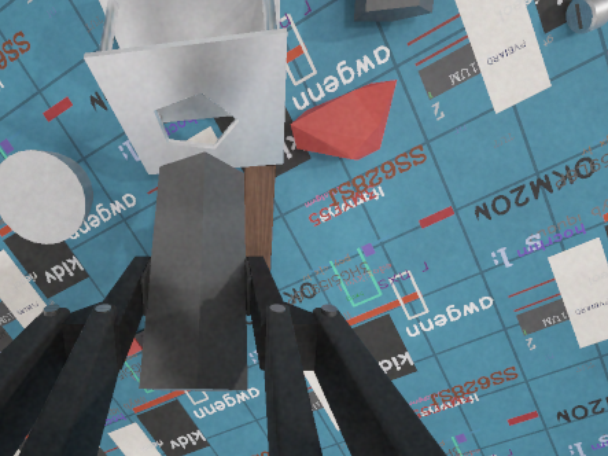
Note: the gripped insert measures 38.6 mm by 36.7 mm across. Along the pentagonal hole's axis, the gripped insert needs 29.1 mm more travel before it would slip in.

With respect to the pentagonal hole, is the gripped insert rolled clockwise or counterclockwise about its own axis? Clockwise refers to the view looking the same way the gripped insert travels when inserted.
counterclockwise

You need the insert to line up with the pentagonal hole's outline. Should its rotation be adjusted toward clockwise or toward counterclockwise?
It should be adjusted toward clockwise.

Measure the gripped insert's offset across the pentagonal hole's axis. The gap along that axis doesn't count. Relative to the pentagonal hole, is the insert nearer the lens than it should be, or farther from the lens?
Farther

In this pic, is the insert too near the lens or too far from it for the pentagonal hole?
Too far

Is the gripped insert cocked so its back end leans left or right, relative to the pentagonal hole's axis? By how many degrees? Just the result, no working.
left, 1°
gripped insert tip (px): (201, 177)
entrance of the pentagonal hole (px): (195, 125)
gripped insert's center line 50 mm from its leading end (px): (197, 280)
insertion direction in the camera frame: [0.00, -0.91, 0.42]
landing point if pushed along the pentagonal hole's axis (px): (202, 127)
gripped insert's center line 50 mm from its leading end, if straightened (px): (199, 279)
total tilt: 1°
